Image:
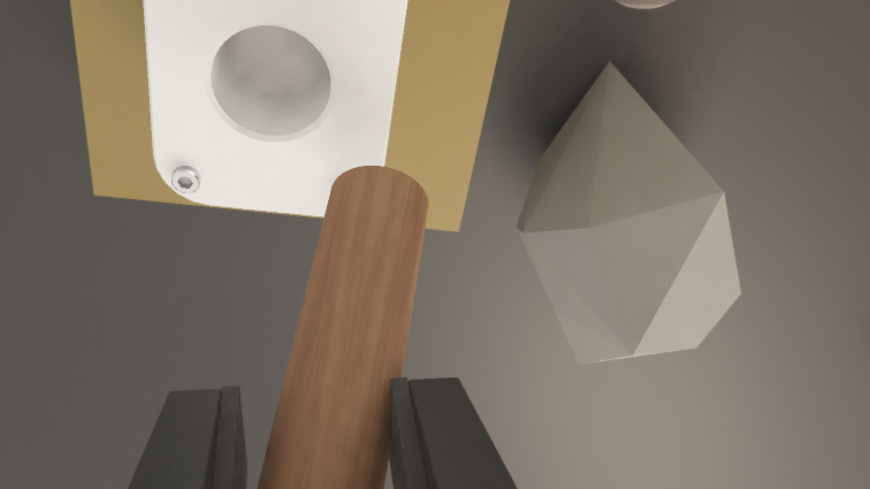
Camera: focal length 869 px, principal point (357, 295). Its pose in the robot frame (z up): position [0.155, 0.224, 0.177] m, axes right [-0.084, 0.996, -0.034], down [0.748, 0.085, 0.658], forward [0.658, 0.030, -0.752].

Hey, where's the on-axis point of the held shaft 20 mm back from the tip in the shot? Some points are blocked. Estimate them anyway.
(358, 305)

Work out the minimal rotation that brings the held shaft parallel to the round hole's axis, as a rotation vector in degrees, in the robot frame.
[-6, -14, 0]

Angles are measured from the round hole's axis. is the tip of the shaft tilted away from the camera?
no

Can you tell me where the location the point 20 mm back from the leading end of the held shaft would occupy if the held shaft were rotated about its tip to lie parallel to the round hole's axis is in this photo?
(377, 283)

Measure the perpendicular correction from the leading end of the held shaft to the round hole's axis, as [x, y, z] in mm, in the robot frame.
[-12.6, -18.2, 0.0]

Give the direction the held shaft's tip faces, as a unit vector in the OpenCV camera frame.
[0.16, -0.81, 0.57]

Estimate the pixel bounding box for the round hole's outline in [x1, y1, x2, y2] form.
[210, 27, 330, 138]

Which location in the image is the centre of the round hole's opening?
(270, 85)

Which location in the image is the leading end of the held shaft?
(379, 200)

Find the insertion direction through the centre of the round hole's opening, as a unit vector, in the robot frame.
[0.00, 0.00, -1.00]

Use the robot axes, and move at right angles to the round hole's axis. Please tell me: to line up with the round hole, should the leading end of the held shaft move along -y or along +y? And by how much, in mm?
18.2 mm -y

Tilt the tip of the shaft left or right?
Left

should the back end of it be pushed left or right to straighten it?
right

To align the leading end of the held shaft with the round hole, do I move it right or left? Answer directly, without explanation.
left

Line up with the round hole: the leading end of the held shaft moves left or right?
left

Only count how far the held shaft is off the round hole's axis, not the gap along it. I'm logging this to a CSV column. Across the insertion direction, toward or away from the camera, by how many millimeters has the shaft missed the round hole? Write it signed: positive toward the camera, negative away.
-11.9

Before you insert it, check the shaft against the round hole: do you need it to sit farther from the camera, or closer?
Closer

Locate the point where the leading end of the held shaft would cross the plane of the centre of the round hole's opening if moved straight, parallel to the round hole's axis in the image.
(380, 165)

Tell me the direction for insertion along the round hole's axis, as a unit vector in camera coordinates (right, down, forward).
[0.03, -0.66, 0.75]

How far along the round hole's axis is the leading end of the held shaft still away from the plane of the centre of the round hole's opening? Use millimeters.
9.9 mm

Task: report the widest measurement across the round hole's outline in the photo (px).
123

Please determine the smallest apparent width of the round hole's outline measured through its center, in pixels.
108

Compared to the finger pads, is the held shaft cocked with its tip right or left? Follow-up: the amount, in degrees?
13° right

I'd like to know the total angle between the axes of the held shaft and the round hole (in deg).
15
